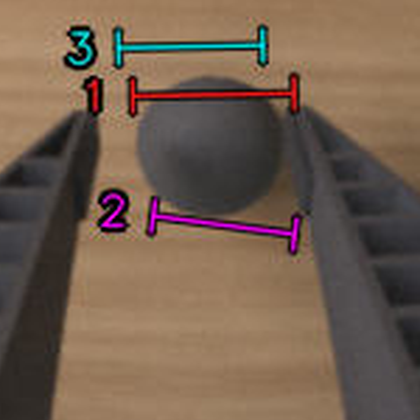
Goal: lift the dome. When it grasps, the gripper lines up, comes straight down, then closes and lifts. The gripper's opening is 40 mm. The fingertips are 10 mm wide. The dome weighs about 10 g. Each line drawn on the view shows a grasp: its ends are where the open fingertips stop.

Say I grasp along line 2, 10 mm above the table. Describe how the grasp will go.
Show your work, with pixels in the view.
Open fingertips: [153, 215] and [294, 234]
Way in: clear.
The fingers overlap it by 4 mm from their tips.
They only catch its edge, so the first finger pushes it aside.
Answer: A finger catches its edge, and pushes it aside.
